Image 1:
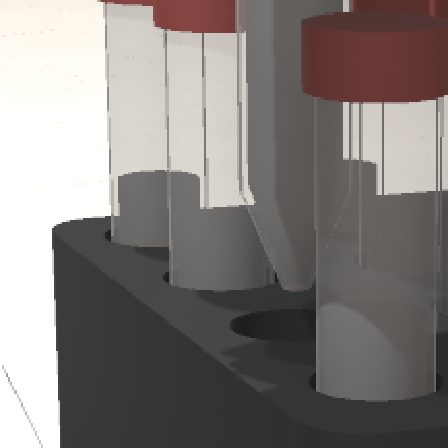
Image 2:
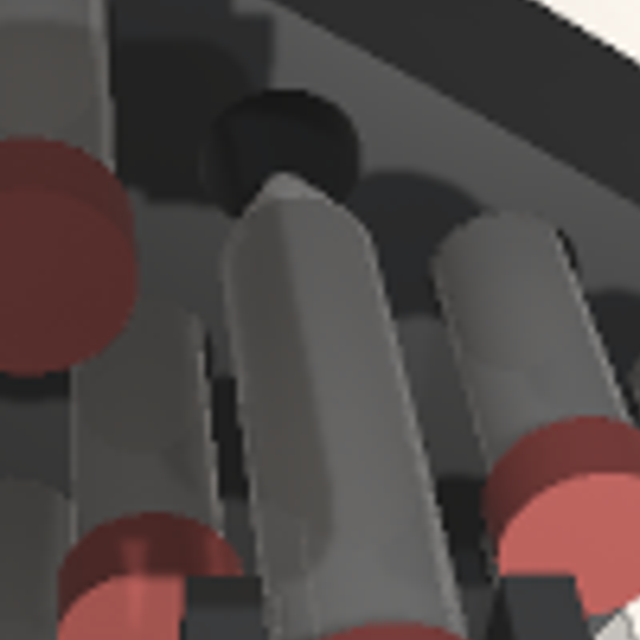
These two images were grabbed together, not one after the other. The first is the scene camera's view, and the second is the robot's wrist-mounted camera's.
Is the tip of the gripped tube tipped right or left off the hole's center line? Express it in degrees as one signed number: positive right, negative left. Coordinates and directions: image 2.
0
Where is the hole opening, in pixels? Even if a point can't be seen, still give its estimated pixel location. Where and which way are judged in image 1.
(293, 325)
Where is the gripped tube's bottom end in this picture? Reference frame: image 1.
(296, 288)
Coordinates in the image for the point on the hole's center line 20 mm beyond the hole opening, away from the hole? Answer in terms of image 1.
(291, 169)
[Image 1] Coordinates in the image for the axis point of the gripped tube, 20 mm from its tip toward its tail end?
(295, 131)
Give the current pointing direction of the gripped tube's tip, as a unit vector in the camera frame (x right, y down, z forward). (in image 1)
[-0.02, 0.95, 0.31]
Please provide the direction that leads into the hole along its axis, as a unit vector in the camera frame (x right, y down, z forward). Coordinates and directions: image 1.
[-0.02, 0.95, 0.32]
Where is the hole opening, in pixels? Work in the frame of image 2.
(280, 161)
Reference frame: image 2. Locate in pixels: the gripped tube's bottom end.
(283, 189)
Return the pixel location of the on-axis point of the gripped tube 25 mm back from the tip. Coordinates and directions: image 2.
(312, 341)
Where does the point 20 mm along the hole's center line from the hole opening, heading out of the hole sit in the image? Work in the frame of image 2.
(302, 273)
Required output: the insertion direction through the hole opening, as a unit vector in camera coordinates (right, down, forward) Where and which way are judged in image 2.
[0.00, -0.62, 0.78]
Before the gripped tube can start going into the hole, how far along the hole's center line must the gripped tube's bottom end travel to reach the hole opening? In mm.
4.8 mm
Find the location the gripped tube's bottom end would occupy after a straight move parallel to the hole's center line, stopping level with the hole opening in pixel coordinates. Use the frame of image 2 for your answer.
(278, 164)
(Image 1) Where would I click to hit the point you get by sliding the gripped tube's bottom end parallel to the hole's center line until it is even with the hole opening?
(296, 324)
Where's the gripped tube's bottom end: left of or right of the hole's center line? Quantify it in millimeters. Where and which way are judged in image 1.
0.4 mm right
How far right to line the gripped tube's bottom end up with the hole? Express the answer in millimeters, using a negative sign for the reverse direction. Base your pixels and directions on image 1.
-0.4
